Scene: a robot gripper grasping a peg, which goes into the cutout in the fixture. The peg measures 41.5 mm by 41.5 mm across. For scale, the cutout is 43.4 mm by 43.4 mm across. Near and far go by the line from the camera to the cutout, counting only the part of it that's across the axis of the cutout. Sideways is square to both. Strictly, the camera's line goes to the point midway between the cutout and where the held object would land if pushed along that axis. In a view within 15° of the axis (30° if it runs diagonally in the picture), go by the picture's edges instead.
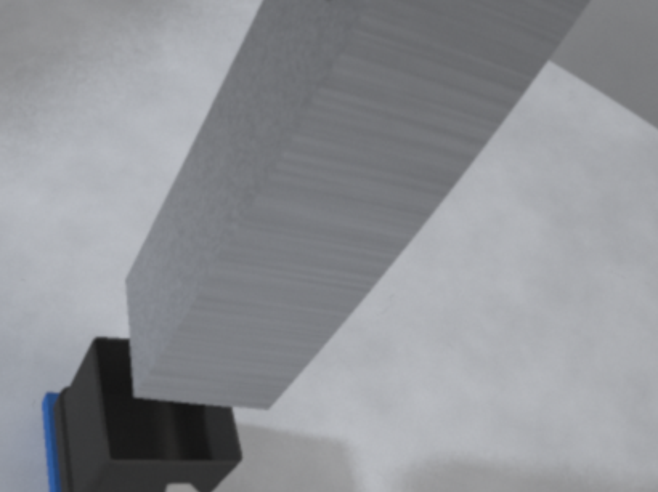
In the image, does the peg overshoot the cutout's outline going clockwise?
Yes.

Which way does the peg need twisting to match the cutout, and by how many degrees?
Counterclockwise, 4°

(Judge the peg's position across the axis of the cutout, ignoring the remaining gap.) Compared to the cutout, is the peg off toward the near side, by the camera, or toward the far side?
Toward the far side, 2.8 mm.

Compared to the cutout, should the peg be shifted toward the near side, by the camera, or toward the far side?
Toward the near side, 2.8 mm.

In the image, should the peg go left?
No

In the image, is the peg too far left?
Yes

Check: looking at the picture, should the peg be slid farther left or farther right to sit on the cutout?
Farther right
